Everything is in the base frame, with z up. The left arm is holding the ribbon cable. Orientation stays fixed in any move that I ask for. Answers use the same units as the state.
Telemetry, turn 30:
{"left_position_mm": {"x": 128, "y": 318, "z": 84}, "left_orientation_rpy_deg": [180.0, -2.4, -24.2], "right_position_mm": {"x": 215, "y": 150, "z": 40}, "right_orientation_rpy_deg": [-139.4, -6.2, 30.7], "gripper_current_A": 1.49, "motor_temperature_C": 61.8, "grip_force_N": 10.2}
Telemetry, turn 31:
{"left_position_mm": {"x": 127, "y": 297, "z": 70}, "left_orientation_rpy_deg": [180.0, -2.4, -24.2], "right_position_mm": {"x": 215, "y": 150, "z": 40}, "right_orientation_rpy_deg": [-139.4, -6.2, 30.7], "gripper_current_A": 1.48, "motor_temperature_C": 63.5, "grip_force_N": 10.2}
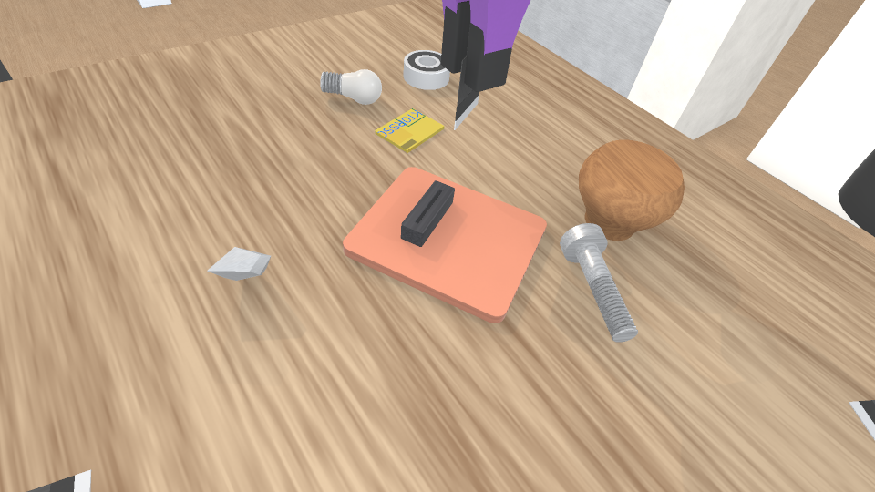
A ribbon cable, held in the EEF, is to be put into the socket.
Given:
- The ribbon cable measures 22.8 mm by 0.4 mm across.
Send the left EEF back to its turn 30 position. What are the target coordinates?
{"x": 128, "y": 318, "z": 84}
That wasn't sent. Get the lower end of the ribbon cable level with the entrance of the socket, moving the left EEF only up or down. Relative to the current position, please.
{"x": 0, "y": 0, "z": -38}
